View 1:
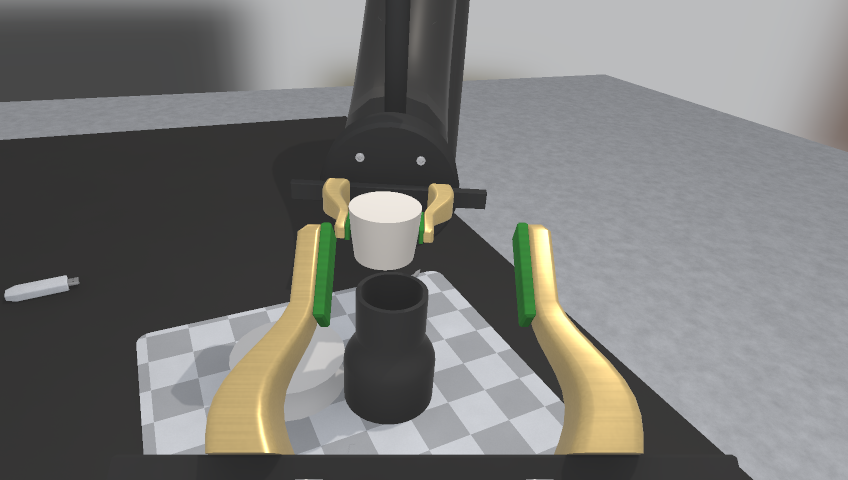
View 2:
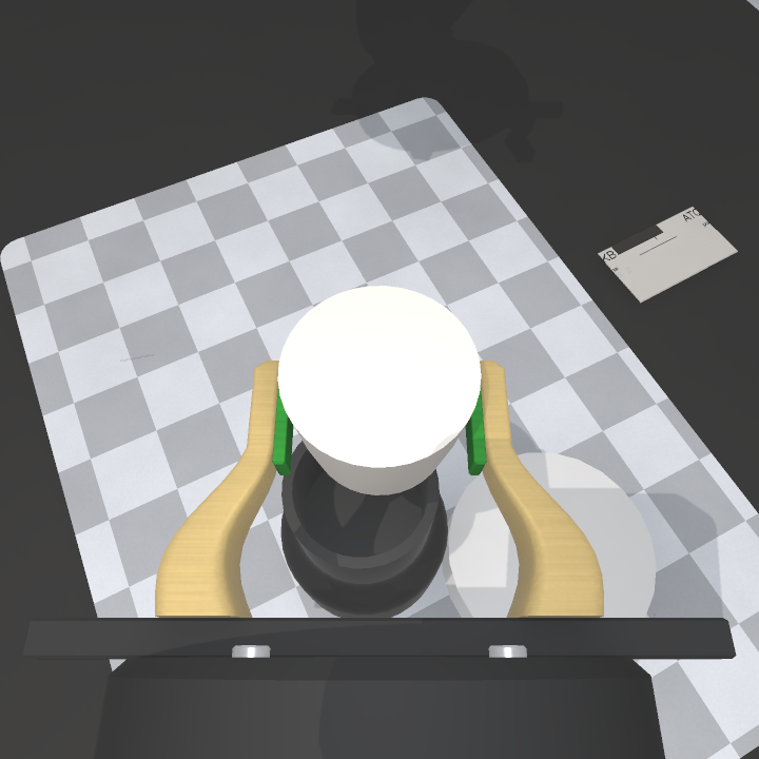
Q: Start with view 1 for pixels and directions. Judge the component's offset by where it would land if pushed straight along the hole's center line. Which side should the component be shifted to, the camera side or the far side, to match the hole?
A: The far side, 5.7 mm.
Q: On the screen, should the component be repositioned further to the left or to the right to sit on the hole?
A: It should be repositioned further to the right.
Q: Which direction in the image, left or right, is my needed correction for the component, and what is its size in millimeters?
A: Right, 5.0 mm
